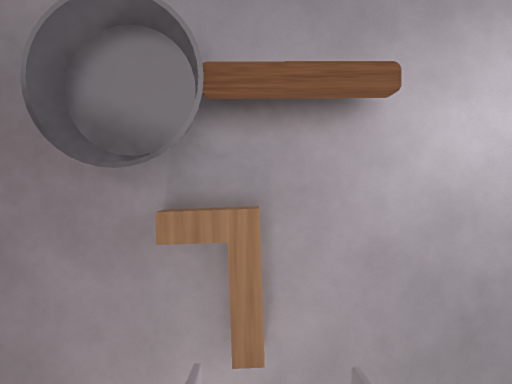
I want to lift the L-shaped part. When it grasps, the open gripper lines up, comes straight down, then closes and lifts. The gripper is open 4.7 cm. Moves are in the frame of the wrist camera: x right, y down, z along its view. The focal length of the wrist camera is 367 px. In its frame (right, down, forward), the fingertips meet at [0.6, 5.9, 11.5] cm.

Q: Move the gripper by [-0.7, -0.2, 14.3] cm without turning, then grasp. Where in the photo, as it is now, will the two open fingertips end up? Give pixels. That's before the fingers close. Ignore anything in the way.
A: [221, 271] and [288, 273]

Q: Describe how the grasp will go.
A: The fingers miss it, and close on air.
